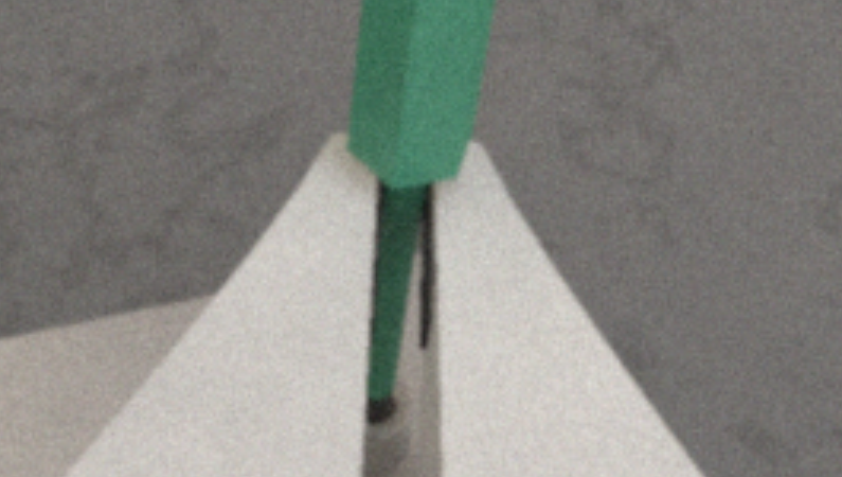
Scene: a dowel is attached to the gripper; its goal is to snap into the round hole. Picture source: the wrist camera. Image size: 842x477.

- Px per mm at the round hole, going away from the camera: 7.9
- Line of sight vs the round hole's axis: 31°
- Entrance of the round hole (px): [375, 403]
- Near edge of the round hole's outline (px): [374, 424]
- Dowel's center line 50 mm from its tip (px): [421, 64]
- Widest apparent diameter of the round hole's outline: 43 px
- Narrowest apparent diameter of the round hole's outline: 39 px
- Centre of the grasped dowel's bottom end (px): [377, 381]

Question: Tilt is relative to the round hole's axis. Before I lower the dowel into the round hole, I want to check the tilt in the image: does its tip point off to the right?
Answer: No
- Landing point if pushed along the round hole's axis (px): [376, 404]

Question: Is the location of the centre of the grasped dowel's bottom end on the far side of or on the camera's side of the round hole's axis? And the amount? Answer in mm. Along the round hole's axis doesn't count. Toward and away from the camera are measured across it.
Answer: 0 mm

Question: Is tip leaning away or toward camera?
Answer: toward

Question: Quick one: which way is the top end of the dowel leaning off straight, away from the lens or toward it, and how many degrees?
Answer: Away from the lens, 3°
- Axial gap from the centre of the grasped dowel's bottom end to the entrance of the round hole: 5 mm
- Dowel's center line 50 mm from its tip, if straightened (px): [389, 81]
